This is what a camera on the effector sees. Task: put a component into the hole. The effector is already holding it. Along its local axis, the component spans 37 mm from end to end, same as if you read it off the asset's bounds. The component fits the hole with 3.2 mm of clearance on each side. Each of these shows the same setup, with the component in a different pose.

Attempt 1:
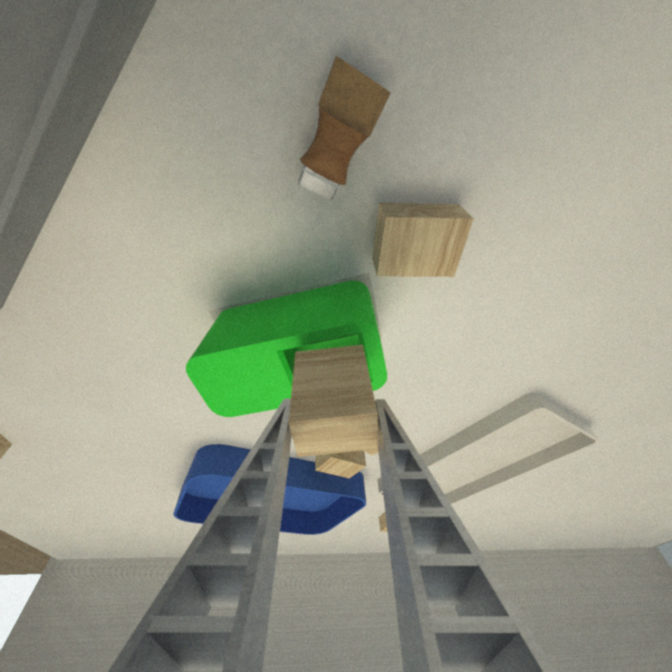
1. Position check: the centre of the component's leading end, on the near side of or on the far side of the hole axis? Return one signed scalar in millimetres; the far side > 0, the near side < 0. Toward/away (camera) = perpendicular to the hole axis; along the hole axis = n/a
-5.3
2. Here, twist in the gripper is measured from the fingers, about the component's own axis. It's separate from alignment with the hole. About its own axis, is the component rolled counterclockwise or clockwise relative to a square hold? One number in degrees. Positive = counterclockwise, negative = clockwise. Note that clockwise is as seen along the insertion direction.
5.7
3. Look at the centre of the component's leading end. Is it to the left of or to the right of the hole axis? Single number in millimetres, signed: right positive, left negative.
2.1
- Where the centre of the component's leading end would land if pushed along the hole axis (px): (331, 356)
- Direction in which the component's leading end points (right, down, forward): [-0.05, -0.54, 0.84]

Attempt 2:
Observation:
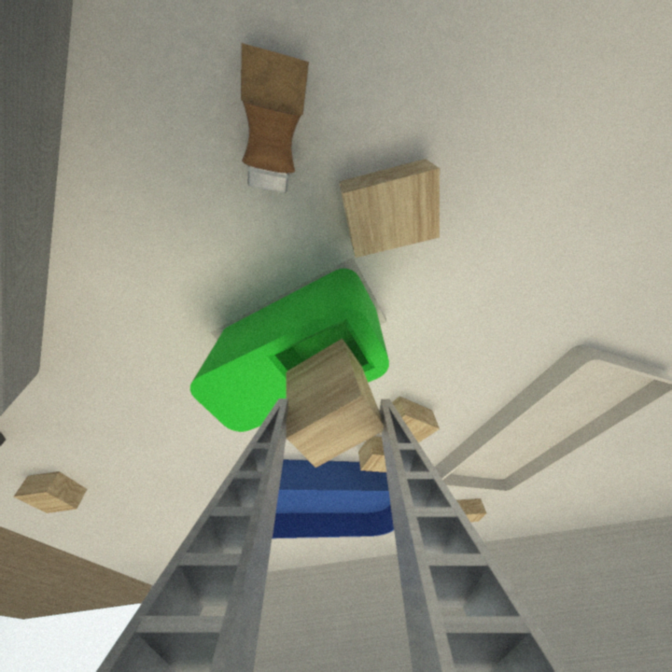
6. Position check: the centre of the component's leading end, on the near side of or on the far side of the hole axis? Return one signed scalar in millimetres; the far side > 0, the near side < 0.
2.0
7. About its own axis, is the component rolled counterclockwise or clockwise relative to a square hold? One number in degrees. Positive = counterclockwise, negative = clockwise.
31.2
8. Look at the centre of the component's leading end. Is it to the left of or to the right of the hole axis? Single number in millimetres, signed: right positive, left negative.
1.3
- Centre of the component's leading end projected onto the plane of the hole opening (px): (324, 365)
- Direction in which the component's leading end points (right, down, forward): [-0.14, -0.46, 0.88]

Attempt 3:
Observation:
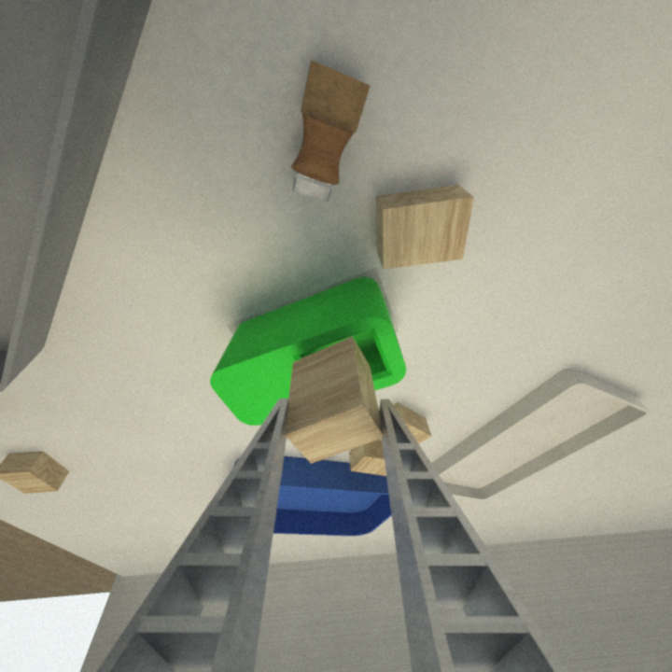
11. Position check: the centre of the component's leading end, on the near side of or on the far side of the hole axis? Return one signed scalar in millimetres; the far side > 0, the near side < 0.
-5.7
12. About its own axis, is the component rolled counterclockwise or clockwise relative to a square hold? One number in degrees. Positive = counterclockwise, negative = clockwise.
27.4
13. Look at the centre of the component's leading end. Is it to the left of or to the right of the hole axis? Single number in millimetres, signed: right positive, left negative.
-5.3
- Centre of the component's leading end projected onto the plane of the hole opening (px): (331, 355)
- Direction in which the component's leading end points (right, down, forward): [-0.04, -0.55, 0.83]

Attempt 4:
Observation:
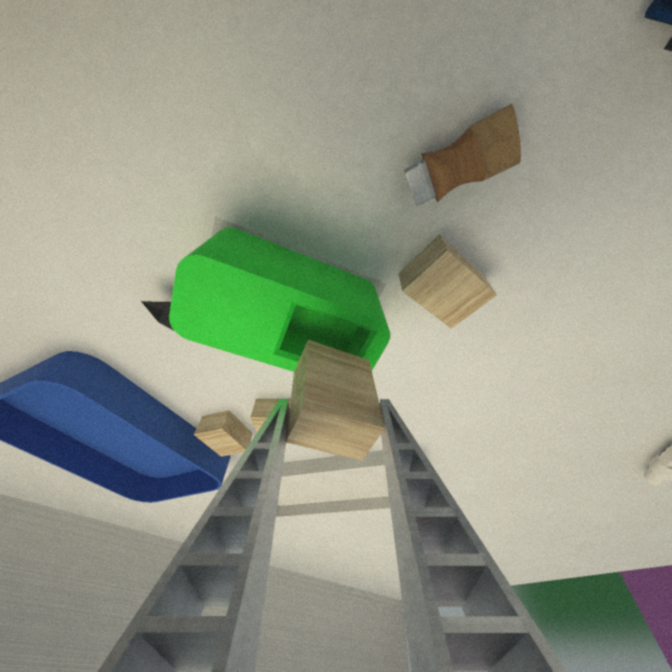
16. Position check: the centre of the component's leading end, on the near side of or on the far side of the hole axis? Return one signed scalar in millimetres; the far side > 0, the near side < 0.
7.3
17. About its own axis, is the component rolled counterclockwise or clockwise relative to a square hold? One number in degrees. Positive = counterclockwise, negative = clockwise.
-22.9
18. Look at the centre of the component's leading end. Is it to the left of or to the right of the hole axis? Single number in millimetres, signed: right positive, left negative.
3.1
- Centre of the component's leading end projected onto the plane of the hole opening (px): (331, 356)
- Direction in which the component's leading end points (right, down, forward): [-0.04, -0.52, 0.85]

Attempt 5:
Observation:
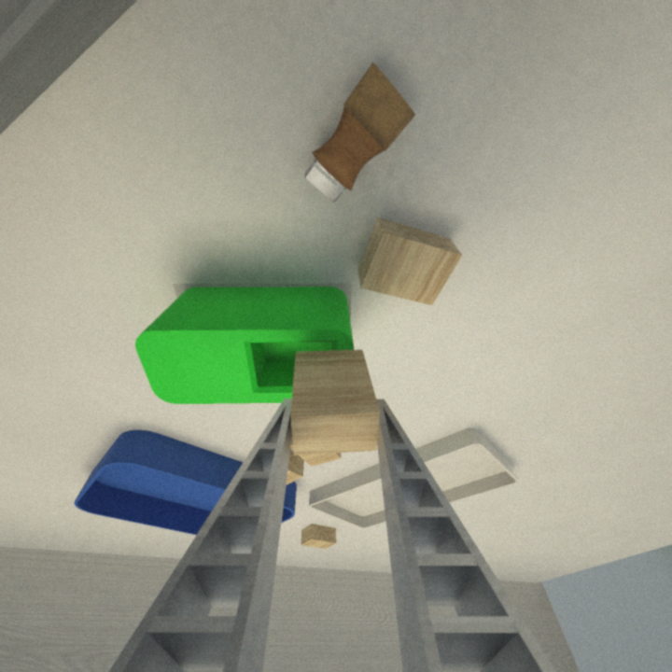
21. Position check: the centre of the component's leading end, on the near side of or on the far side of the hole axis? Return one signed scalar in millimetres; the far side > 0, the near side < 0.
-2.2
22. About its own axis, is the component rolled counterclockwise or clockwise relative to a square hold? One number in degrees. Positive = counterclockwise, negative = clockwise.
0.1
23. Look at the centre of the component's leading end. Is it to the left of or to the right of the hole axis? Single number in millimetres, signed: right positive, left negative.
15.6
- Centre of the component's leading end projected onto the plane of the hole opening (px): (329, 366)
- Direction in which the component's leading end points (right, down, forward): [-0.07, -0.49, 0.87]

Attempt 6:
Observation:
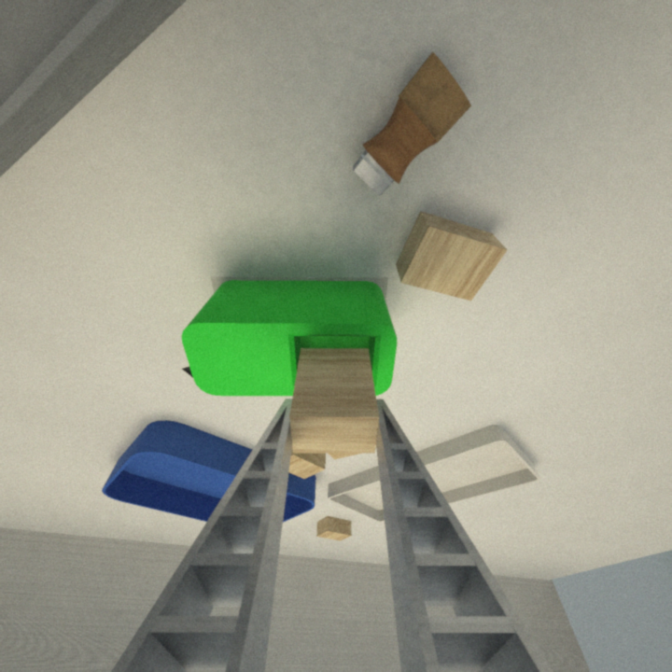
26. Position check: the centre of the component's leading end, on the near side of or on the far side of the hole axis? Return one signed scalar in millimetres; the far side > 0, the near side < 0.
0.0
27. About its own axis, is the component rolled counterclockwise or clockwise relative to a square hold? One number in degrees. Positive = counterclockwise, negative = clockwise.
0.0
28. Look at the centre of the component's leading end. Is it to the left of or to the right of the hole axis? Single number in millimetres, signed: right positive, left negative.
0.0
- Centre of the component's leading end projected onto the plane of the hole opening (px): (334, 361)
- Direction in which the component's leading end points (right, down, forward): [0.00, -0.53, 0.85]

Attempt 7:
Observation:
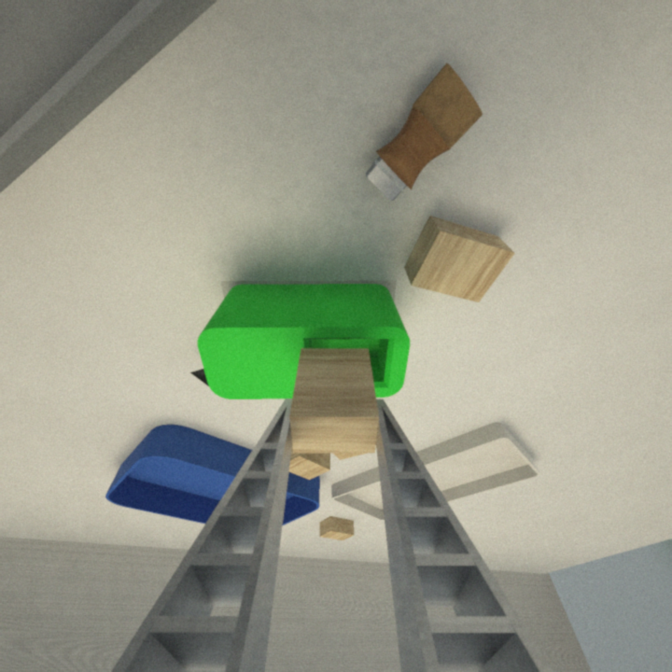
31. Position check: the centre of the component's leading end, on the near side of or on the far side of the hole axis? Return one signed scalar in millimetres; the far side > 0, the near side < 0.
-2.6
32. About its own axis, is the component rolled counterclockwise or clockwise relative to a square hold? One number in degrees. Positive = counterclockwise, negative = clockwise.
0.0
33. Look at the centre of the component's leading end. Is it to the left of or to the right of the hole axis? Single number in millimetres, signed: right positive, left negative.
-6.0
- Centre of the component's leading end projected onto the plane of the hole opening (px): (334, 360)
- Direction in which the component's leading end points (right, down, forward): [0.00, -0.53, 0.85]

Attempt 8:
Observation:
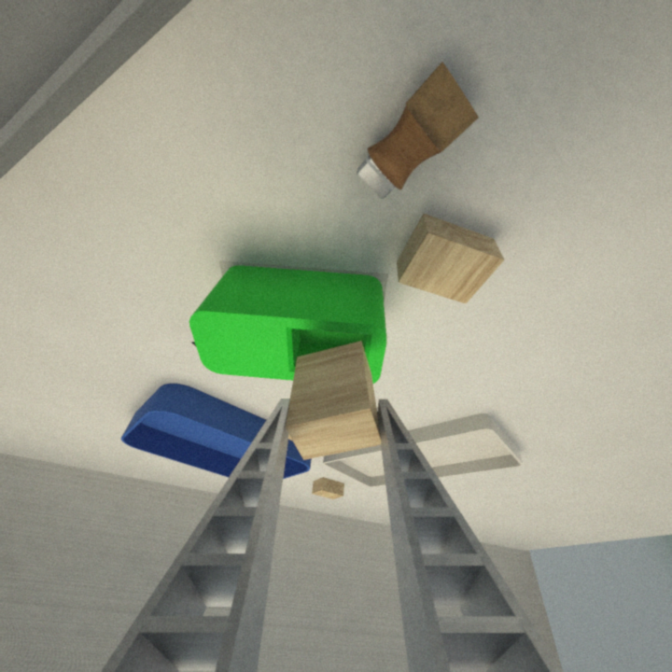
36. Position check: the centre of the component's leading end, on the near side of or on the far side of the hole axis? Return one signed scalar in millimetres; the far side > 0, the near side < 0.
-5.1
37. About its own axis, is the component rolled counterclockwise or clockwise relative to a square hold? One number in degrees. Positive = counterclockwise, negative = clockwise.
17.4
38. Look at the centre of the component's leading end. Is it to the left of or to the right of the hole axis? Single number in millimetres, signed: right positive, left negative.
3.7
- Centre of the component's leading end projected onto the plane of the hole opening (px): (337, 347)
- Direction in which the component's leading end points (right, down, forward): [0.00, -0.53, 0.85]
